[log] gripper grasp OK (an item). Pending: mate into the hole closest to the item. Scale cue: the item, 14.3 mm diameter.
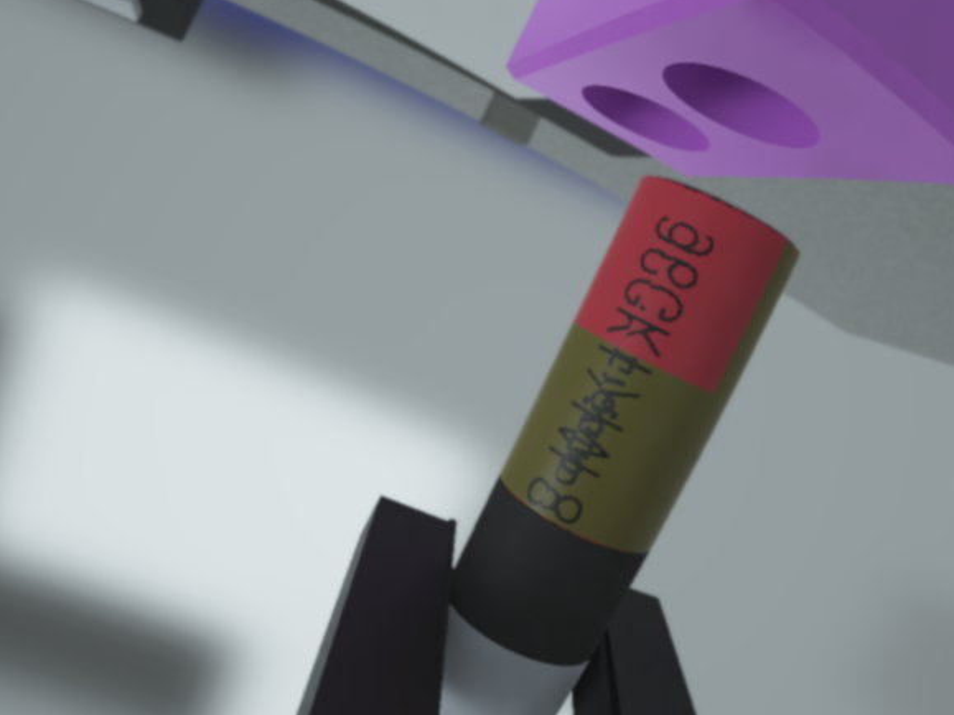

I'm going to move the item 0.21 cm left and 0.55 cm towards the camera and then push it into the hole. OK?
Not yet. That move goes the wrong way. Swing the item's tail end 4° towards the camera, pivoting on its tip. Shift the item 0.21 cm left and 0.55 cm away from the camera. Then guide it straight in.
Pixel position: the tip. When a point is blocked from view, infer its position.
[722, 212]
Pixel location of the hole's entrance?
[740, 106]
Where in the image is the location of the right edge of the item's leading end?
[801, 251]
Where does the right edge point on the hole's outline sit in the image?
[818, 142]
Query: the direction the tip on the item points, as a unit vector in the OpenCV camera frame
[0.42, -0.89, -0.17]
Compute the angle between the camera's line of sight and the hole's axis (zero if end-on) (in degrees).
71
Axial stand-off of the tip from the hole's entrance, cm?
1.09 cm
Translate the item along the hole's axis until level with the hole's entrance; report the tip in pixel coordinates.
[771, 97]
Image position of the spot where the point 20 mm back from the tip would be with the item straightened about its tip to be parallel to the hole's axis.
[621, 437]
